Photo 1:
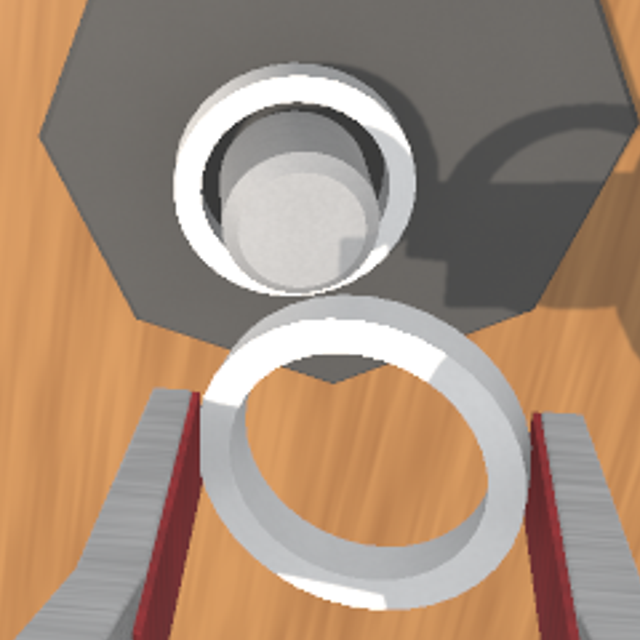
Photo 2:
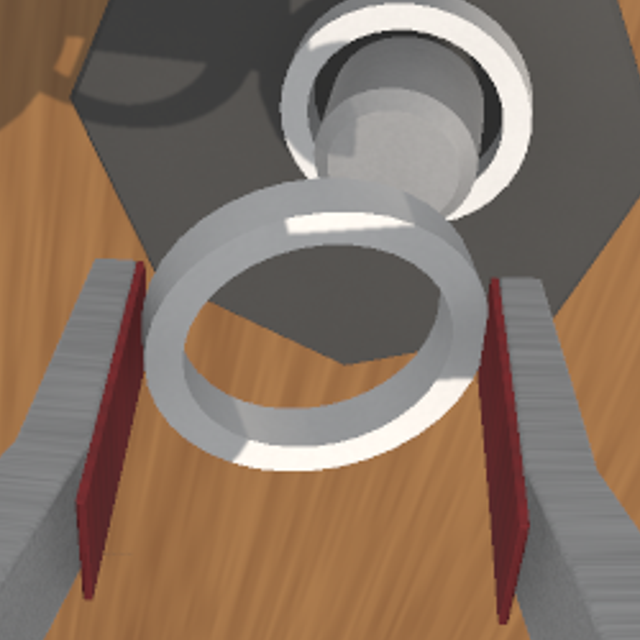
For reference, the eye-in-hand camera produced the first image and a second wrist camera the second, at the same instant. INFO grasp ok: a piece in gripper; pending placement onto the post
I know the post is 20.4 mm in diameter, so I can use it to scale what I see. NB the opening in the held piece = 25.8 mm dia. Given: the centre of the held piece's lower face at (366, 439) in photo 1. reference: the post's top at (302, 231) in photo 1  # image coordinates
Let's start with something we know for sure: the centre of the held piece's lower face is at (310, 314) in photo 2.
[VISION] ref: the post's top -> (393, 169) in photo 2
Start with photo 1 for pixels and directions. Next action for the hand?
Swing the piece's tail end 18° to the right and 6° further from the camera, pivoting on its leading end. Shift the piece 2.7 mm to the left and 6.0 mm nearer to the camera. Then push it straight on.
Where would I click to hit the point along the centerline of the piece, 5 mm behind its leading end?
(355, 467)
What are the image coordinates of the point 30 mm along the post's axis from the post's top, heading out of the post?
(324, 358)
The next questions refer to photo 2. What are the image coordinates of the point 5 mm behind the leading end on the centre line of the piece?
(318, 348)
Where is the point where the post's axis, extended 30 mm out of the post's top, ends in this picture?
(356, 318)
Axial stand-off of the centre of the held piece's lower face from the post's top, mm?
37.1 mm
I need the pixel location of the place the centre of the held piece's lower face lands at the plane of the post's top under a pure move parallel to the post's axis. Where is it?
(365, 128)
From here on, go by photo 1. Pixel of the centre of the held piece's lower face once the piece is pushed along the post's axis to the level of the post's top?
(330, 268)
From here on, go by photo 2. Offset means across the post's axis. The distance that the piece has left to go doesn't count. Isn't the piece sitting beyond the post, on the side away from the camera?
No
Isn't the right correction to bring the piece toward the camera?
No
